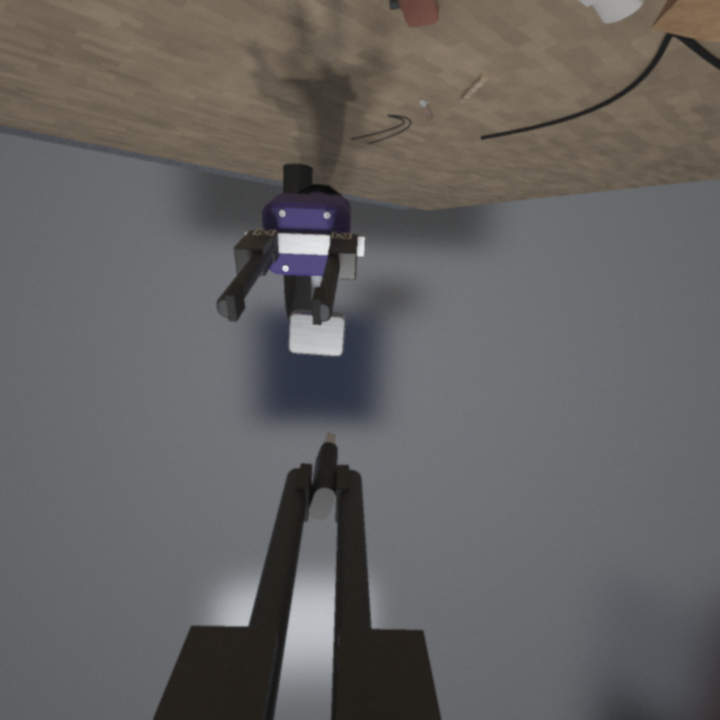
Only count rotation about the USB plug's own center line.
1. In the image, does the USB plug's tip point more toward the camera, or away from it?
away
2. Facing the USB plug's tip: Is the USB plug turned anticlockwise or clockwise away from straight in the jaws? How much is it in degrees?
anticlockwise, 16°
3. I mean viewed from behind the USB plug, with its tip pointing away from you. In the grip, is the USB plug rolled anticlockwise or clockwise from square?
clockwise
